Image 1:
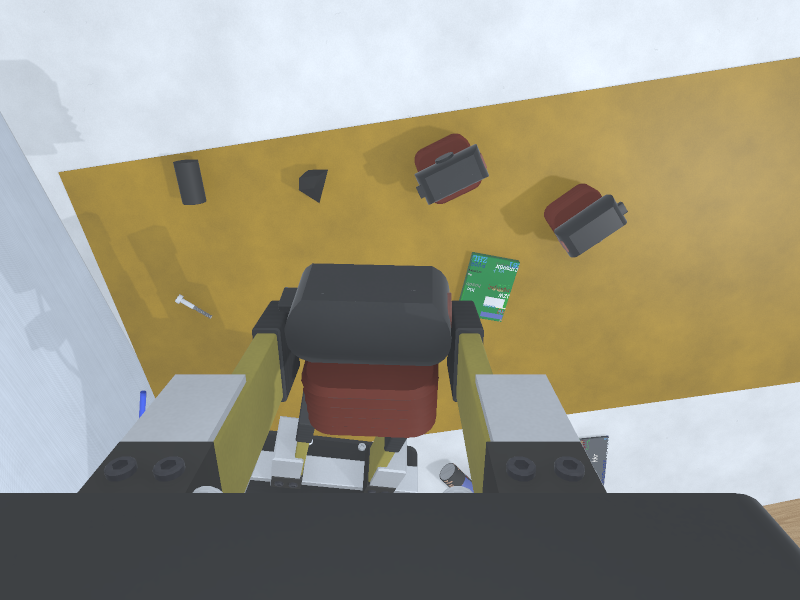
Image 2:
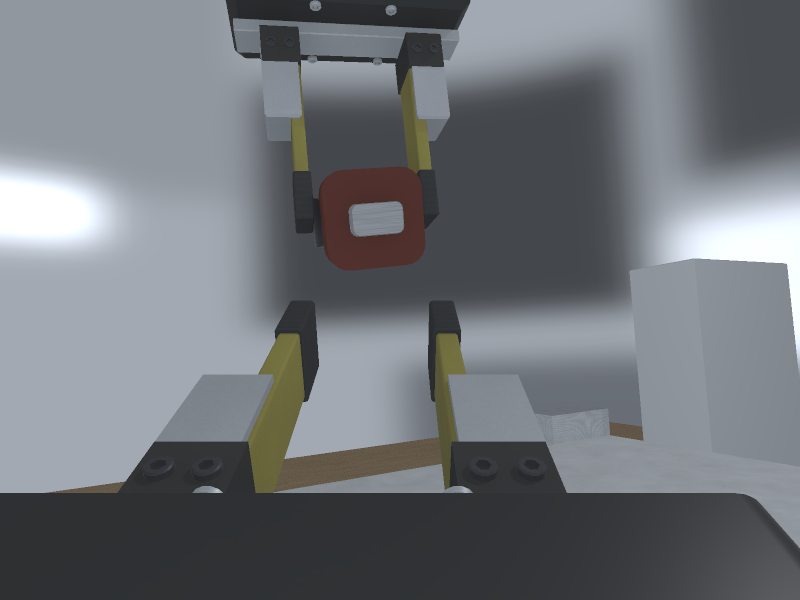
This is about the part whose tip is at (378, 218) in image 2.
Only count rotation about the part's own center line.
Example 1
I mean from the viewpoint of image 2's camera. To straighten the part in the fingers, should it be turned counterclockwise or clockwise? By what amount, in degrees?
Clockwise, 3°

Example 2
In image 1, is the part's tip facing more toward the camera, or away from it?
Away

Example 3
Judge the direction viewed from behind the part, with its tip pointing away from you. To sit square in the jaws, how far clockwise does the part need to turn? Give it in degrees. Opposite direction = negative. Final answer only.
-3

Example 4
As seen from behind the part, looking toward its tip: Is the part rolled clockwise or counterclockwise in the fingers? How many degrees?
Clockwise, 3°

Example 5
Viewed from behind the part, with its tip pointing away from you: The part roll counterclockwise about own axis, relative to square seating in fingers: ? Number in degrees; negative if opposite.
-3
